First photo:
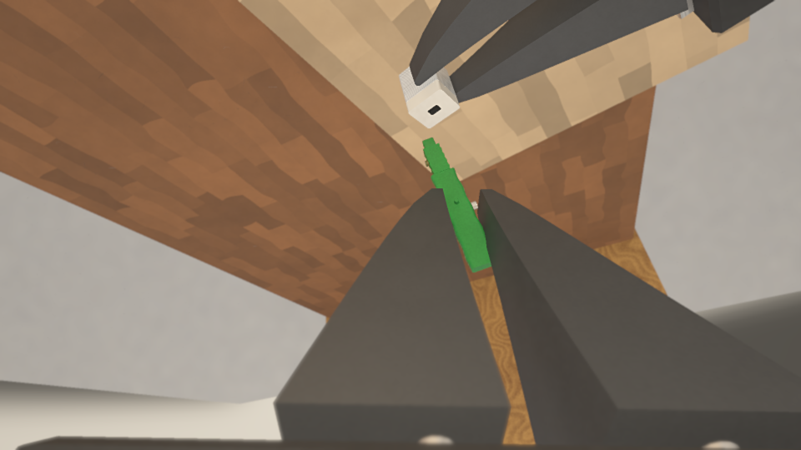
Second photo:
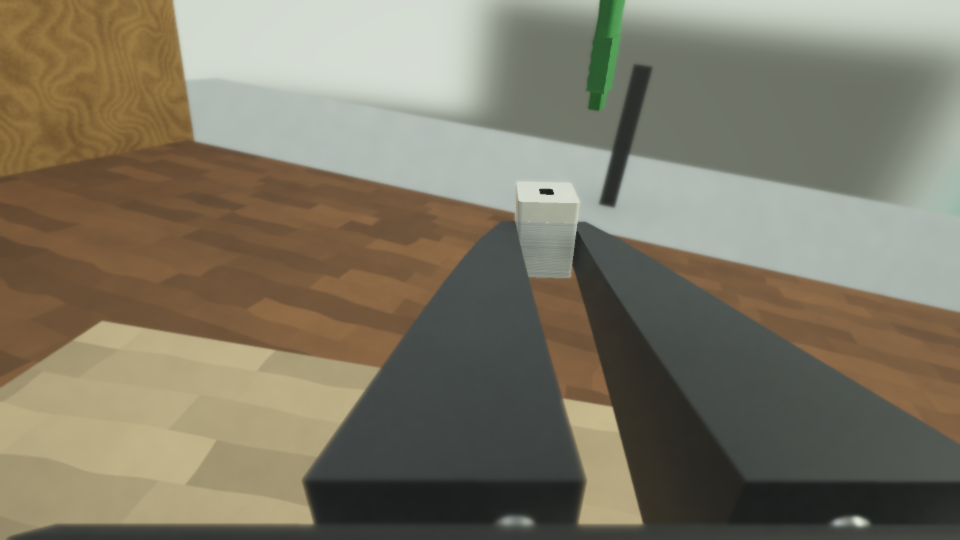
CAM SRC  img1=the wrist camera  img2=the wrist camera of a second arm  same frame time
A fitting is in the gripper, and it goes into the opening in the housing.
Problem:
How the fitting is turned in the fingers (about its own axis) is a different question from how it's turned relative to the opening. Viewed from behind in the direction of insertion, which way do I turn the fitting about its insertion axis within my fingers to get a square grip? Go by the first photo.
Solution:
Clockwise
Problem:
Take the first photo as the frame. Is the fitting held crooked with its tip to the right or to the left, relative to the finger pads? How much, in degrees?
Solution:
left, 17.3°
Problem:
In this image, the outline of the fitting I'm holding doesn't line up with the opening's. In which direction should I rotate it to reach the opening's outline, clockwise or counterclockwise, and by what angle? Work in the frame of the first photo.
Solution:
Counterclockwise, 29.1°.
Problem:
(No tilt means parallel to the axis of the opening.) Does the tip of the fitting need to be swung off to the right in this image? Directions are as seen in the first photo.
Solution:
Yes.
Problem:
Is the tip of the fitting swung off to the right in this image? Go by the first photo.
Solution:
No.
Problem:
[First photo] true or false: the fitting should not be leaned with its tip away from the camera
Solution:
true
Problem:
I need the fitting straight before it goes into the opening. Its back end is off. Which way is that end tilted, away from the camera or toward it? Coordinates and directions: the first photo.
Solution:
Toward the camera.
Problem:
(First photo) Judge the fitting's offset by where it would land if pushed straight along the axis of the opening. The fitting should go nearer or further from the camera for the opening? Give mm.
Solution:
Further, 10.0 mm.
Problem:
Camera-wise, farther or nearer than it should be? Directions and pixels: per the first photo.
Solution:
Nearer
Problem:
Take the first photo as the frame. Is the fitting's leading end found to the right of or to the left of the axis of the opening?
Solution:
left
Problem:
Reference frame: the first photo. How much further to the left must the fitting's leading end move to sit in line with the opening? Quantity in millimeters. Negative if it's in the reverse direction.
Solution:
-6.5
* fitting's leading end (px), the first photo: (427, 141)
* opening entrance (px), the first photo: (434, 110)
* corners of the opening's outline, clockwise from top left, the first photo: (427, 111), (436, 104), (441, 108), (432, 115)
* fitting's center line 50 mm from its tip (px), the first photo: (473, 242)
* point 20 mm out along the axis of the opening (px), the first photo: (444, 143)
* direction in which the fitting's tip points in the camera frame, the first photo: [-0.28, -0.81, 0.52]
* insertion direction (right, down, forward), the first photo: [-0.19, -0.87, 0.45]
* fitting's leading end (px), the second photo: (596, 108)
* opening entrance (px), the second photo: (546, 191)
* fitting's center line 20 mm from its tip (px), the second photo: (608, 27)
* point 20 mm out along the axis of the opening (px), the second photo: (552, 122)
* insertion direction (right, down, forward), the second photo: [-0.02, 0.88, 0.47]
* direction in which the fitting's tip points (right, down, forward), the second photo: [-0.01, 0.81, 0.58]
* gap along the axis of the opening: 23.7 mm
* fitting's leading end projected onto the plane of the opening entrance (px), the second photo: (585, 190)
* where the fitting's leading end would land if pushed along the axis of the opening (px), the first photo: (416, 99)
